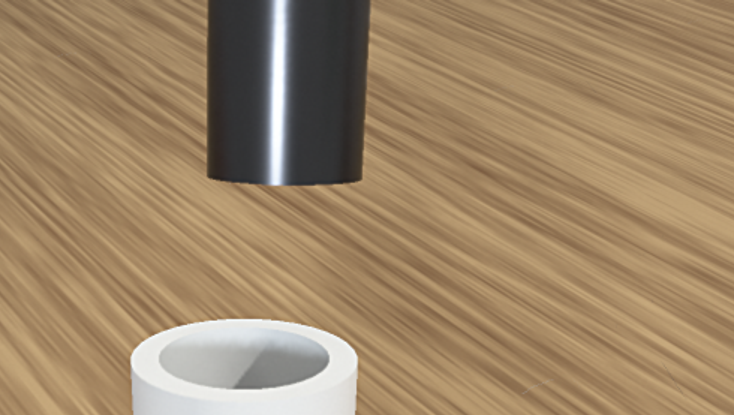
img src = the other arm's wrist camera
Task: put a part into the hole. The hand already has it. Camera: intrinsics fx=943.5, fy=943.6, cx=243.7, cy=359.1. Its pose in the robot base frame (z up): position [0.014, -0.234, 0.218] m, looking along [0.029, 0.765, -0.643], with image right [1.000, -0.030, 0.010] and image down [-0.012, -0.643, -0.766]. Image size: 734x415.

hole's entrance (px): (244, 355)
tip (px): (284, 177)
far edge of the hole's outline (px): (245, 327)
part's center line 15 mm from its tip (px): (286, 73)
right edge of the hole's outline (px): (329, 356)
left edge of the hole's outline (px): (159, 355)
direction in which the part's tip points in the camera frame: [-0.01, 0.96, 0.28]
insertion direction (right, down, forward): [0.00, 0.93, 0.37]
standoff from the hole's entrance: 24.8 mm
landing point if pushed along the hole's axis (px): (281, 332)
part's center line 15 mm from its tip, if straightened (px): (285, 73)
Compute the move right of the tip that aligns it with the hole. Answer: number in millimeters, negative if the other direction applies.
-5.8
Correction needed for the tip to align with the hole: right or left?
left
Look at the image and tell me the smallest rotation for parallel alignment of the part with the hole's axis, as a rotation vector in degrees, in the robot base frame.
[5, -1, 0]
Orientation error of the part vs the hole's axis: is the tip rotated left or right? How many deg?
0.7° left
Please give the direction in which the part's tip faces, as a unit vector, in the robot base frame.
[-0.02, -0.40, -0.92]
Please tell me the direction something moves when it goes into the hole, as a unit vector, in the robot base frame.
[0.00, -0.32, -0.95]
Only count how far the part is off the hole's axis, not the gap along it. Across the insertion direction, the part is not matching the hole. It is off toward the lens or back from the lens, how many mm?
Back from the lens, 10.5 mm.
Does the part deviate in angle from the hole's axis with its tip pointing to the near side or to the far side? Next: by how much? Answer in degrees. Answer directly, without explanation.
5.1° to the near side
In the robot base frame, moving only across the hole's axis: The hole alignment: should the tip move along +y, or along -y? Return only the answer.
-y
